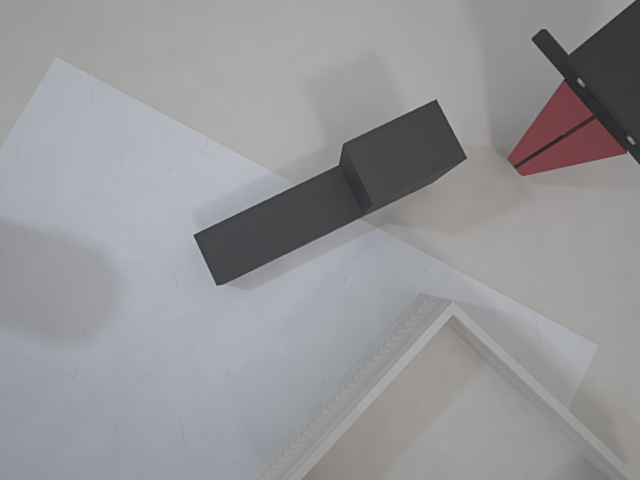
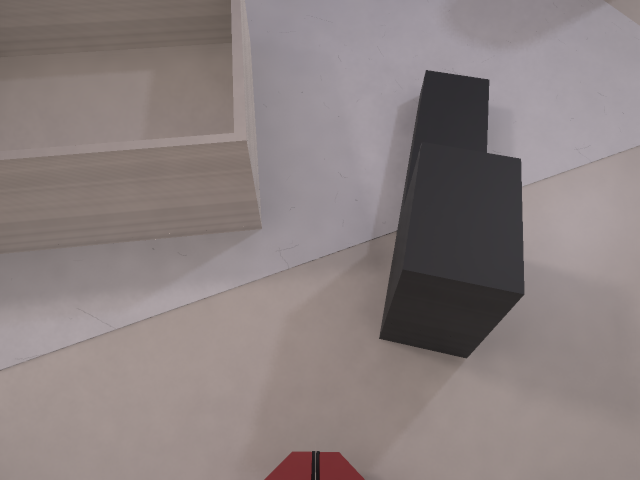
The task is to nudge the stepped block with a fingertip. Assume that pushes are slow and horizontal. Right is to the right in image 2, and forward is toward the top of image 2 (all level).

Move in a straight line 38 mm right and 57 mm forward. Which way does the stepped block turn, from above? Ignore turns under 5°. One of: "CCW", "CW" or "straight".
straight

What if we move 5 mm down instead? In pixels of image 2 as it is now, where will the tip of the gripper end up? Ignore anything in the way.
[315, 463]

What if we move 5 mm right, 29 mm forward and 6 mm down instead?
[329, 371]
